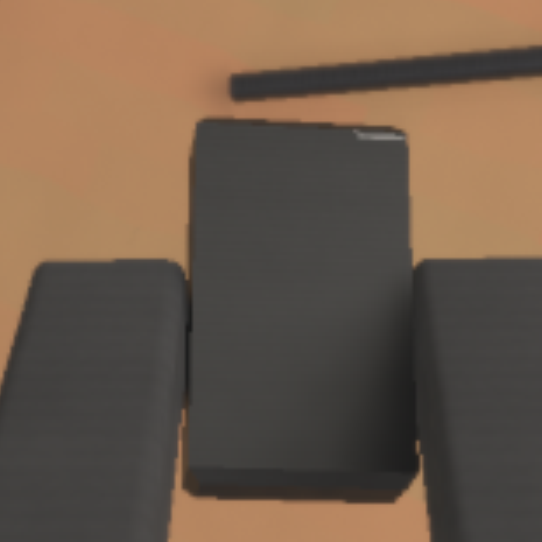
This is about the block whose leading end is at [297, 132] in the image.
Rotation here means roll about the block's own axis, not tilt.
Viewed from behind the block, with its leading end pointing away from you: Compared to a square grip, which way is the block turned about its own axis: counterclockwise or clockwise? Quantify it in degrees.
clockwise, 8°

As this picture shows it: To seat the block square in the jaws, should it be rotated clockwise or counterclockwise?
counterclockwise
